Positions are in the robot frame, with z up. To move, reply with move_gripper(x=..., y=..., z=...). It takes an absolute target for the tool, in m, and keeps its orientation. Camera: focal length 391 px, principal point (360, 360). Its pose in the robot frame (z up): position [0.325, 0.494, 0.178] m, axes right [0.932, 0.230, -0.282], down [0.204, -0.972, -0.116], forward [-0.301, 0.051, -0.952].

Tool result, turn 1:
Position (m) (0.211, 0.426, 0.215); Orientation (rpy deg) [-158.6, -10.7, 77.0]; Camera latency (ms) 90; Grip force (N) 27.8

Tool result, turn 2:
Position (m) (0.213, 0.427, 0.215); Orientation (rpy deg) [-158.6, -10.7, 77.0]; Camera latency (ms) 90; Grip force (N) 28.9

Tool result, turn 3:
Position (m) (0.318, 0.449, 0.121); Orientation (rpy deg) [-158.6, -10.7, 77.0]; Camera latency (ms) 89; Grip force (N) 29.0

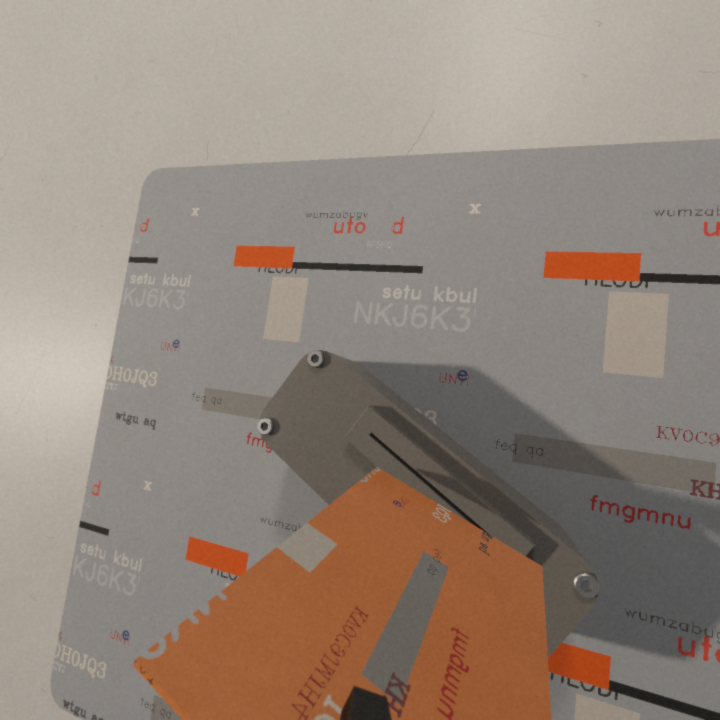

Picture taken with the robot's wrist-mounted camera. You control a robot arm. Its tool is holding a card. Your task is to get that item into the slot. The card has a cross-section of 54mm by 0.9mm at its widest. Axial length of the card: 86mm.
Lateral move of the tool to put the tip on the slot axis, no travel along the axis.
move_gripper(x=0.310, y=0.453, z=0.121)
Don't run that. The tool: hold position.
move_gripper(x=0.318, y=0.449, z=0.121)
